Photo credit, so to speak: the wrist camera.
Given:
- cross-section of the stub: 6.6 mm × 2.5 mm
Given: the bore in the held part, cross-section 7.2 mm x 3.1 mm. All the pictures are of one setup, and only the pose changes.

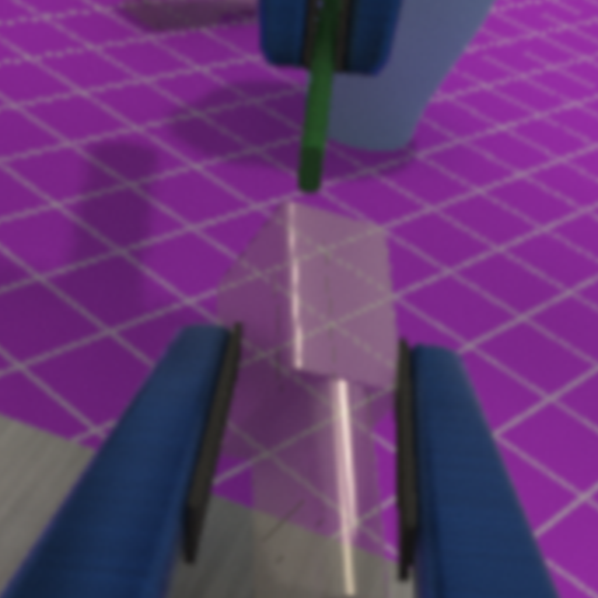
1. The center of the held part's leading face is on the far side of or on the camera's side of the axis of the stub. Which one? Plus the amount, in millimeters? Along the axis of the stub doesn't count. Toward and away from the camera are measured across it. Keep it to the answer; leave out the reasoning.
2 mm to the far side

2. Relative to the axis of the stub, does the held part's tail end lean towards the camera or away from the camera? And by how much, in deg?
7.7° away

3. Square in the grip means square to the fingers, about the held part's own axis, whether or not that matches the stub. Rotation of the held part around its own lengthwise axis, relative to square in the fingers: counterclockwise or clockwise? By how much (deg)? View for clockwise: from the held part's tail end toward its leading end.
24.6° clockwise
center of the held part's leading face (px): (299, 257)

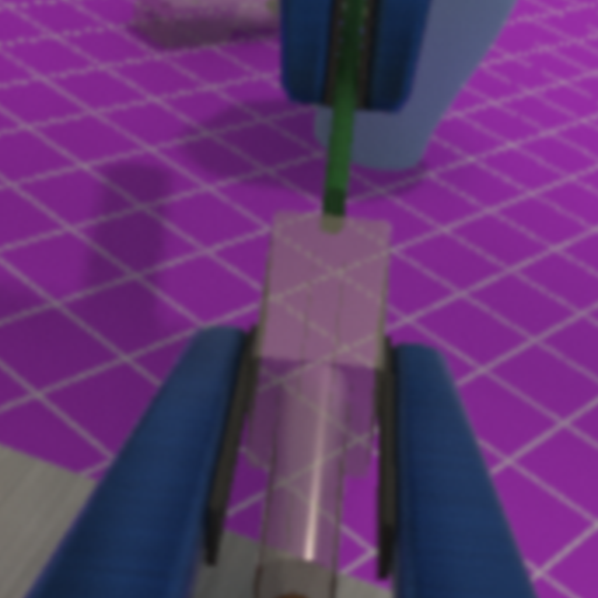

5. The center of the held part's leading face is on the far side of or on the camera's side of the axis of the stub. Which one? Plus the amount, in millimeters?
0 mm

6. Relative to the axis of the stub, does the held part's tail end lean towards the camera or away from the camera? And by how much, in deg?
0.0°

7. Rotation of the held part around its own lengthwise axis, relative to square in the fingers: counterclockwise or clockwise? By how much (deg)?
0.0°
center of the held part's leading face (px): (327, 270)

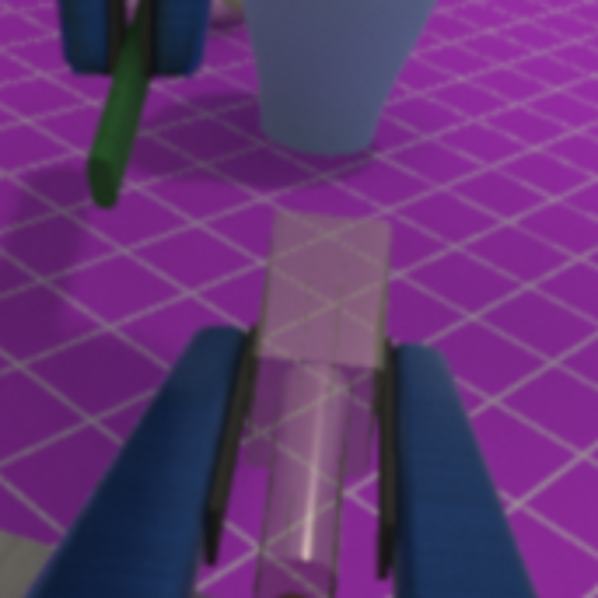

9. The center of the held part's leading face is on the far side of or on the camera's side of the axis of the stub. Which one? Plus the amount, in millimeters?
4 mm to the far side

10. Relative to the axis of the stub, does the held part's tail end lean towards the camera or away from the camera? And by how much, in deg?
0.0°

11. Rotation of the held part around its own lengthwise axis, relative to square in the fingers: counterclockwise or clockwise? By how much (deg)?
0.6° clockwise
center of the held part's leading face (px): (327, 270)

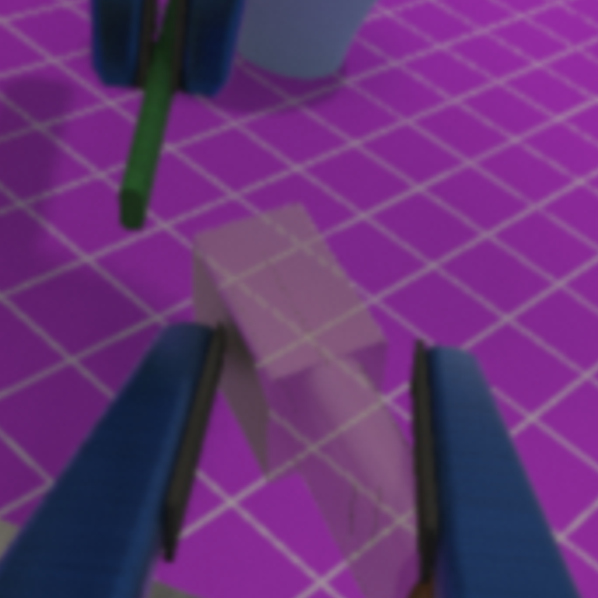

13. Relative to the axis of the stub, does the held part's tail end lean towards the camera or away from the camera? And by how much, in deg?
9.5° towards

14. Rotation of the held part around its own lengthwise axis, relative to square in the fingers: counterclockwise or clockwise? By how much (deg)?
1.4° counterclockwise
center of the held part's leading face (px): (246, 271)

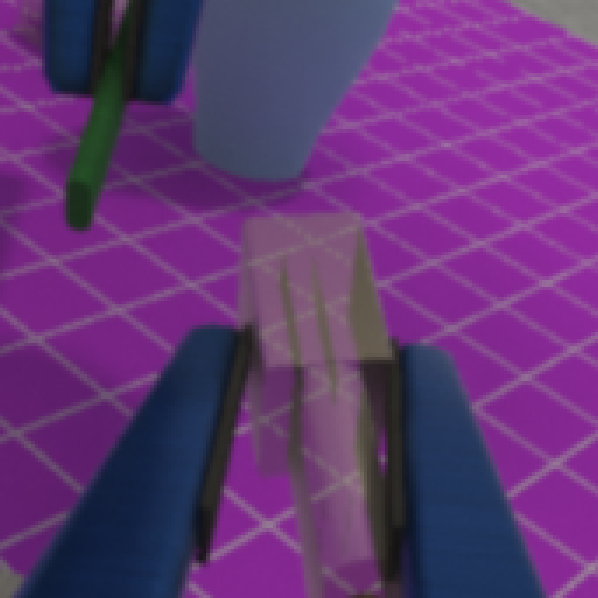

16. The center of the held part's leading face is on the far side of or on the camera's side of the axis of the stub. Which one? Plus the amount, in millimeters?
1 mm to the far side

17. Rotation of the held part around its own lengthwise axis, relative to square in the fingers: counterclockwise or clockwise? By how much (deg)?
0.2° clockwise
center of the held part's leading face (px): (296, 268)

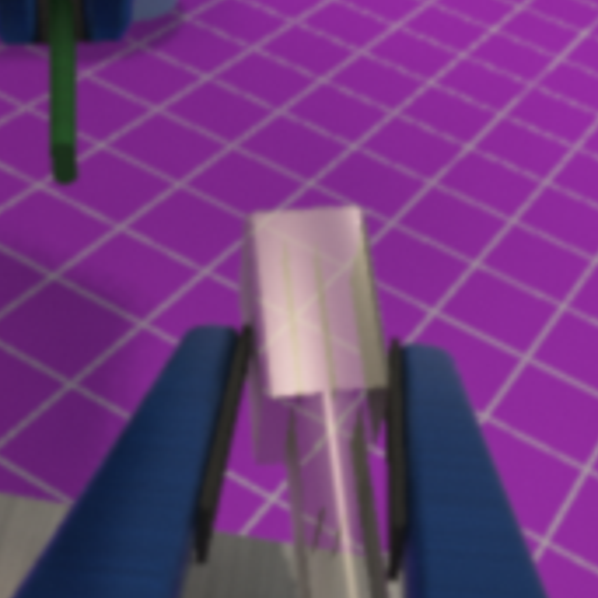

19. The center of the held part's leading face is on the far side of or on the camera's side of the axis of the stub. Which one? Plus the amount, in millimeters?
1 mm to the far side

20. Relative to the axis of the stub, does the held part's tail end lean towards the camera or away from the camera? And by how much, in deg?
5.8° away

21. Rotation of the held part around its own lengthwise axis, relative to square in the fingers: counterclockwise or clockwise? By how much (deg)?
2.2° clockwise
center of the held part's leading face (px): (299, 249)

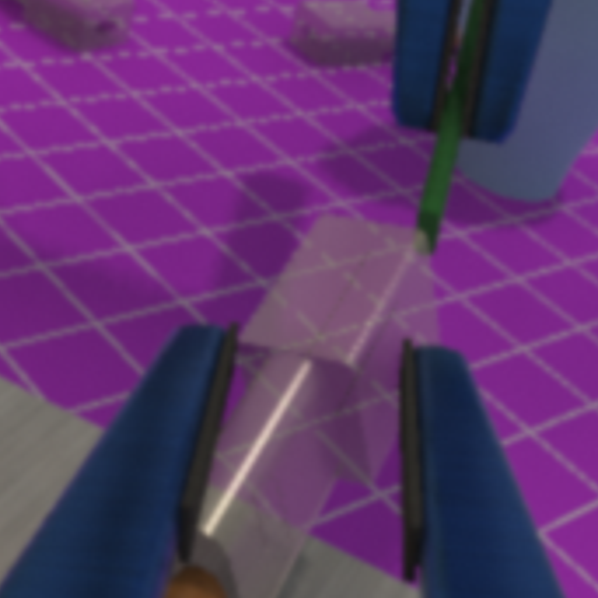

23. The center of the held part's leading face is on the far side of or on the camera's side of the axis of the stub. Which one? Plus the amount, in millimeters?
4 mm to the camera's side

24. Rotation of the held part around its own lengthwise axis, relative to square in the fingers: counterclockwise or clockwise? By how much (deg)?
12.9° counterclockwise
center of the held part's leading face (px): (381, 280)

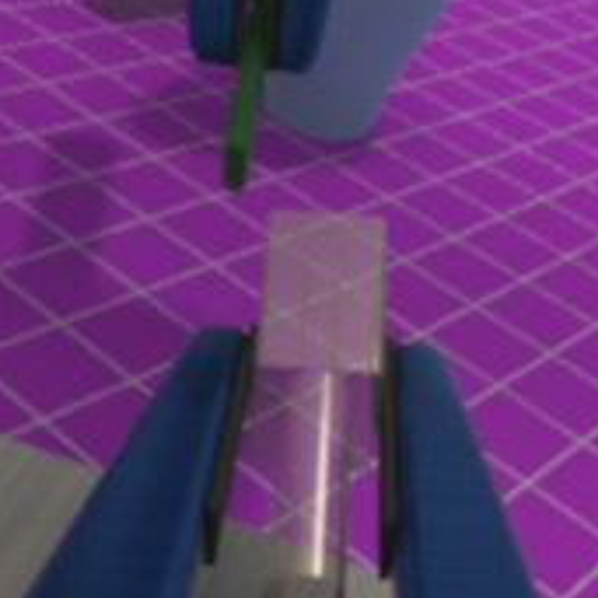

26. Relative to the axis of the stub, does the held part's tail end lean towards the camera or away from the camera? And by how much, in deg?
2.6° away

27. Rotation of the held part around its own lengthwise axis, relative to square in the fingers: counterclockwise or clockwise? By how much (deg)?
0.1° clockwise
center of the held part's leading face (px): (323, 264)
